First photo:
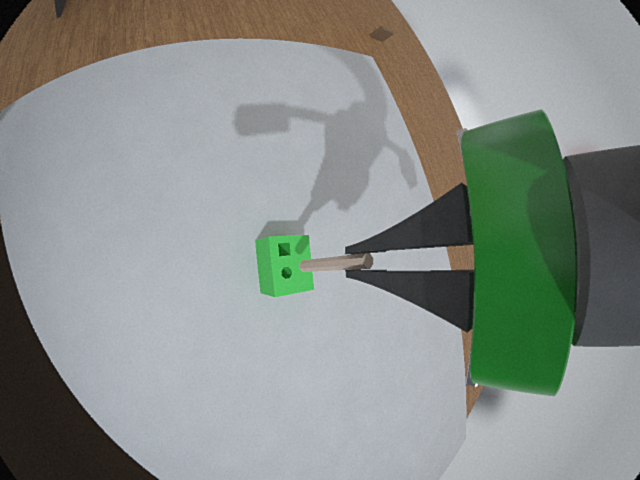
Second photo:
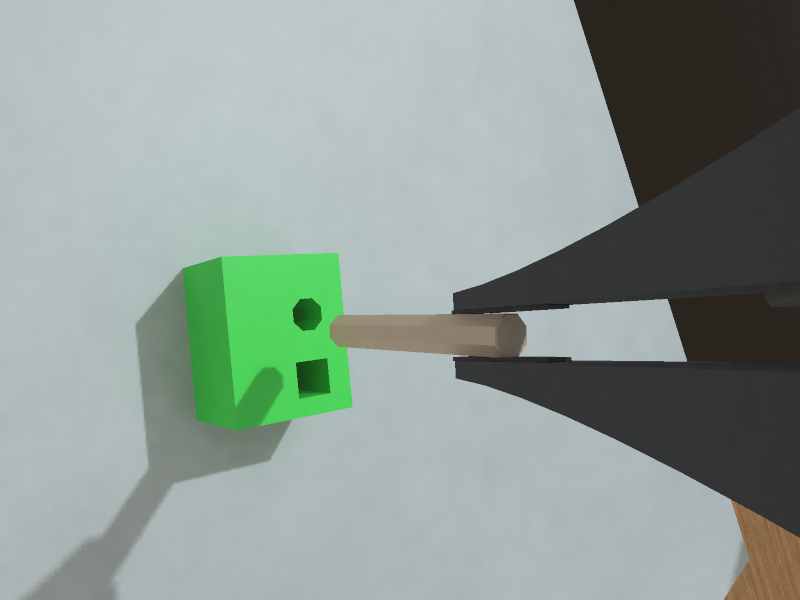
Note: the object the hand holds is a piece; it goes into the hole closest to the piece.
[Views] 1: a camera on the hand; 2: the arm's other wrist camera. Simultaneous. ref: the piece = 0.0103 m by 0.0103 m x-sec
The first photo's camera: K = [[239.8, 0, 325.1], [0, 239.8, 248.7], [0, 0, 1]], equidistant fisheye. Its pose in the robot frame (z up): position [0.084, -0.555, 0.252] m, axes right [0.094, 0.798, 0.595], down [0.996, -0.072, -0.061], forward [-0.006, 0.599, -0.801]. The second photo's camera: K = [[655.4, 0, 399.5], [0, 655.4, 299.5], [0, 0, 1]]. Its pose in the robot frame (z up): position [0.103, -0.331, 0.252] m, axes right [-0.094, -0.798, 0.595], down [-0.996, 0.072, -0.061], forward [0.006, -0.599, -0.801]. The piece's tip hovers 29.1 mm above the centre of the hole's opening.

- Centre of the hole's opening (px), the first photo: [286, 272]
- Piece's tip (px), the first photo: [304, 266]
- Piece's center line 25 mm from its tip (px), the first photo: [320, 264]
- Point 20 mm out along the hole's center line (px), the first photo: [296, 273]
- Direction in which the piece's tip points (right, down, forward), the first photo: [-0.61, 0.10, 0.79]
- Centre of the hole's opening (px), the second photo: [307, 314]
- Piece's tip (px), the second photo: [342, 330]
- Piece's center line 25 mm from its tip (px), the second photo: [386, 332]
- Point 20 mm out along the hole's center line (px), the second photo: [335, 311]
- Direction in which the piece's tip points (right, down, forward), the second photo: [-0.58, 0.02, 0.81]
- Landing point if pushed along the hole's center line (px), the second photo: [300, 332]
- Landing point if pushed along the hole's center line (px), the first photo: [289, 266]
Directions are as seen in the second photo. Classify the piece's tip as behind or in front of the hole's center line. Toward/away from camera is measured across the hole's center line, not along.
In front
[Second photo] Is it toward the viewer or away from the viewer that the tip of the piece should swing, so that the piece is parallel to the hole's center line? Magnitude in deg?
1° toward
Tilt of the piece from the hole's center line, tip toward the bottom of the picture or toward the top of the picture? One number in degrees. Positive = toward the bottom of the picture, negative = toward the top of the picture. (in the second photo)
-2
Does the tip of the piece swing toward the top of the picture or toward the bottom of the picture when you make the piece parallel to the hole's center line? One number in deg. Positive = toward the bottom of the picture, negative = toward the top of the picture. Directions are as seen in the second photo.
2
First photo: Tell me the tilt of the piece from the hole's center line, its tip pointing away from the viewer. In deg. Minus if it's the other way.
-1
